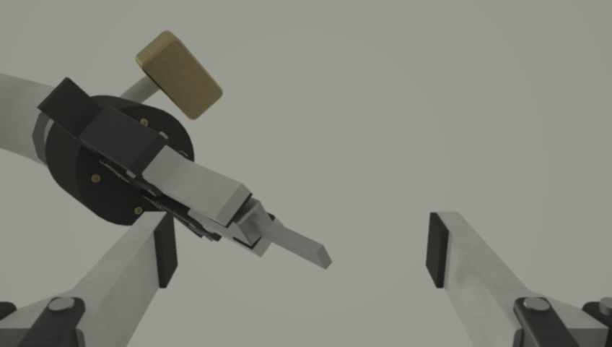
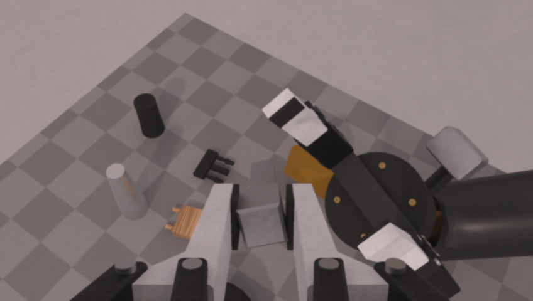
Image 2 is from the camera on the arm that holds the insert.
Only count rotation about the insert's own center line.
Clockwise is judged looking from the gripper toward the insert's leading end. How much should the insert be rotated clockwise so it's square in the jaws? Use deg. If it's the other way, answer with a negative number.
11.7
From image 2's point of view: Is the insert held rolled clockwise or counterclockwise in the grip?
Counterclockwise
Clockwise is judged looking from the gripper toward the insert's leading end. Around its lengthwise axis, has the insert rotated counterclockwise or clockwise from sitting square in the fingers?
Counterclockwise
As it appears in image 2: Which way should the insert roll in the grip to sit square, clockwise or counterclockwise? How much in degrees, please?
Clockwise, 11.7°
